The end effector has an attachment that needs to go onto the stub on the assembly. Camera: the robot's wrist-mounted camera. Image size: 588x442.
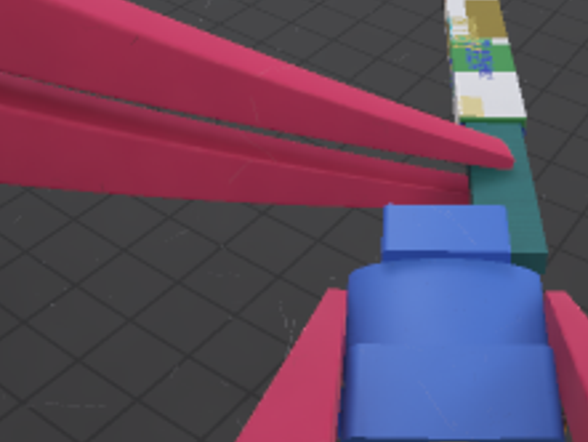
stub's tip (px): [512, 263]
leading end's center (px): [443, 233]
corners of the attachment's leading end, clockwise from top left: [383, 203], [506, 204], [499, 261], [381, 259]
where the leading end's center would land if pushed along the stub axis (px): [442, 220]
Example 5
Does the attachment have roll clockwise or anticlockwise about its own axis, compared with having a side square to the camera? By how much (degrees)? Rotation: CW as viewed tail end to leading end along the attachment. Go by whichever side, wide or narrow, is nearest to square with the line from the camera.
clockwise, 5 degrees
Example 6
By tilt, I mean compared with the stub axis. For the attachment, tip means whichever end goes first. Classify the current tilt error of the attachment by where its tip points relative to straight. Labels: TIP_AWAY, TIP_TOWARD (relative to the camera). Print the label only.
TIP_TOWARD
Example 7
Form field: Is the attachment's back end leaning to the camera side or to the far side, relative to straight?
The back end leans 10° to the far side.
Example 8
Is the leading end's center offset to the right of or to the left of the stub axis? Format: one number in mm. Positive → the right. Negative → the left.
-11.9
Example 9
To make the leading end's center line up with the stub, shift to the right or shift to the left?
right
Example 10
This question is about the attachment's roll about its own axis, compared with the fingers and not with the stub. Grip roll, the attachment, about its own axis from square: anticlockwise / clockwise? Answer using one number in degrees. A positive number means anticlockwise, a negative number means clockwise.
0
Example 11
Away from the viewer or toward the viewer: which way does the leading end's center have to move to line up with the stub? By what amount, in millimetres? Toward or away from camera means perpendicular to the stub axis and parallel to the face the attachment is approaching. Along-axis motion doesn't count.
away, 11.3 mm
